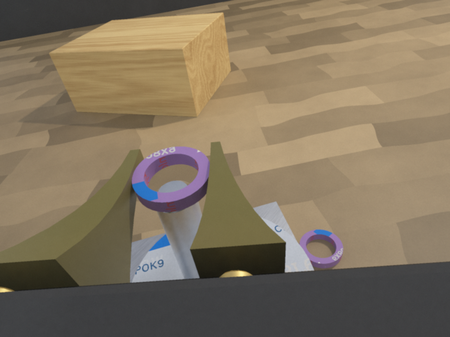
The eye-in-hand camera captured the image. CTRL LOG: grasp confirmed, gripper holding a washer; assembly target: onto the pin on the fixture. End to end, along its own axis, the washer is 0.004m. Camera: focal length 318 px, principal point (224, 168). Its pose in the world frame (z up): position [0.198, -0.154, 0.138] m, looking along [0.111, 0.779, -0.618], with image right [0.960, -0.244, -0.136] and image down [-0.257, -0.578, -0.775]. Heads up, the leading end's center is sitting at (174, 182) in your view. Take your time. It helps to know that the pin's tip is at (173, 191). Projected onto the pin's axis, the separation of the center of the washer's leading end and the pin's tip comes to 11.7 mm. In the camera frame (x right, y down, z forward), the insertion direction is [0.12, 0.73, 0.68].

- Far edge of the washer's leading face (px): (166, 159)
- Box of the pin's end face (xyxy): [157, 180, 188, 203]
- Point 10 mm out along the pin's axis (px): (165, 168)
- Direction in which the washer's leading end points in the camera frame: [0.11, 0.72, 0.68]
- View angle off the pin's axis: 45°
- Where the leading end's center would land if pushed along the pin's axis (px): (183, 210)

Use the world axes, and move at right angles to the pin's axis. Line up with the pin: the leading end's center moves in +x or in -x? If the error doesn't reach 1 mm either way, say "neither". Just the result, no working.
-x

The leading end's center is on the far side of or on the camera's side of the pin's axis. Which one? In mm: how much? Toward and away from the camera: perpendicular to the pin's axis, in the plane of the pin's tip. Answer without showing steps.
Camera's side, 8.7 mm

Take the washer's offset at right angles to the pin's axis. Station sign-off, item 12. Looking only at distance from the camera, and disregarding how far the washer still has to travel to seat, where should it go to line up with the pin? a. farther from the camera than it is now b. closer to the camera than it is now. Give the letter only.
a

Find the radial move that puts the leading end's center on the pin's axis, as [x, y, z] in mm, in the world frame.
[-2.0, 8.6, 0.7]

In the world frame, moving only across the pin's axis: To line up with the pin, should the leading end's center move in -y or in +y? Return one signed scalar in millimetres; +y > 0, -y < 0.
8.6

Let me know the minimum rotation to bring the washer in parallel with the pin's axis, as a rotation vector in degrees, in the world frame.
[-1, 0, 0]

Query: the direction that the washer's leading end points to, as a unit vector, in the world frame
[0.00, 0.09, -1.00]
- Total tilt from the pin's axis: 1°
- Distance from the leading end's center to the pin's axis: 8.8 mm
